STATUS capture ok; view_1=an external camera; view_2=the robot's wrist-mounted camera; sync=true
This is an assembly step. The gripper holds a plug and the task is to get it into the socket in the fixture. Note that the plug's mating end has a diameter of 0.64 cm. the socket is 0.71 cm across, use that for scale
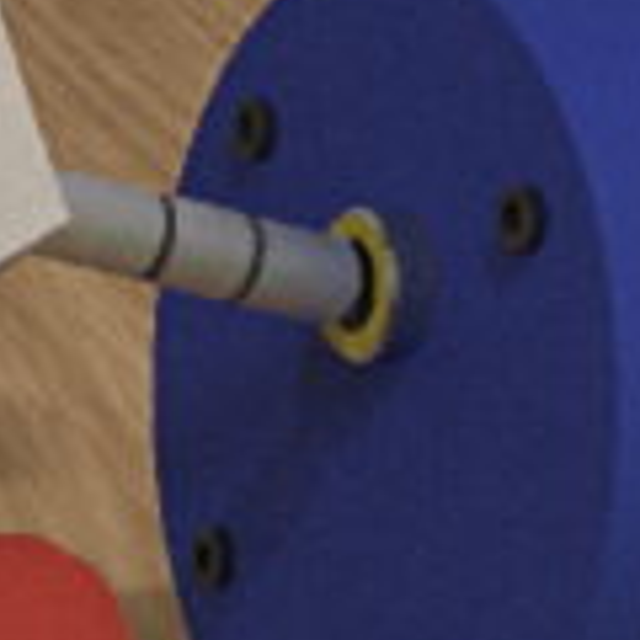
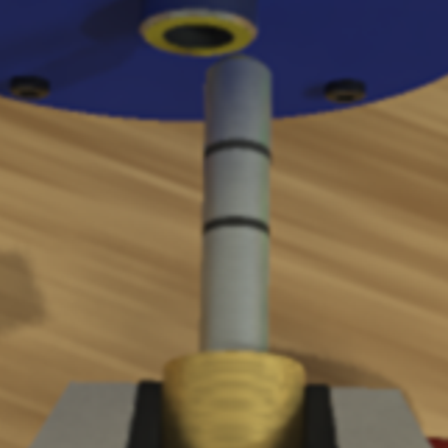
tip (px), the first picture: (343, 284)
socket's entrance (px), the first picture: (352, 285)
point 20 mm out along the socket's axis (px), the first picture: (110, 284)
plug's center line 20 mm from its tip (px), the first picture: (109, 226)
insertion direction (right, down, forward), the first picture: [0.86, 0.00, 0.52]
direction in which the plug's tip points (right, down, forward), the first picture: [0.81, 0.20, 0.55]
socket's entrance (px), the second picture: (198, 36)
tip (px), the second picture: (238, 67)
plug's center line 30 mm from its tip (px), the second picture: (233, 370)
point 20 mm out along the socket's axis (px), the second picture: (193, 243)
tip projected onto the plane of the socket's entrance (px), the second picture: (239, 34)
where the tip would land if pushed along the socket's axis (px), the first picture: (381, 285)
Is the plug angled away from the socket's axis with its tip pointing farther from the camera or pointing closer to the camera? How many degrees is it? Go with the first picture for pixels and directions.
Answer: farther, 2.7°
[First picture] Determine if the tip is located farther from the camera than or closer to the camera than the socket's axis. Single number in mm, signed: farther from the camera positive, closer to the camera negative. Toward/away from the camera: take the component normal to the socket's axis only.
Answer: -4
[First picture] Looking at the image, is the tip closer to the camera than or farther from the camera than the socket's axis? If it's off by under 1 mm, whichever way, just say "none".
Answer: closer
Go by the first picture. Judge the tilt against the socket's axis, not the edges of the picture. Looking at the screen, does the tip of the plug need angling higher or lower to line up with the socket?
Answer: Higher
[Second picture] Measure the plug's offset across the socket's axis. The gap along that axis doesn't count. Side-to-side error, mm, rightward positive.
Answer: 4 mm
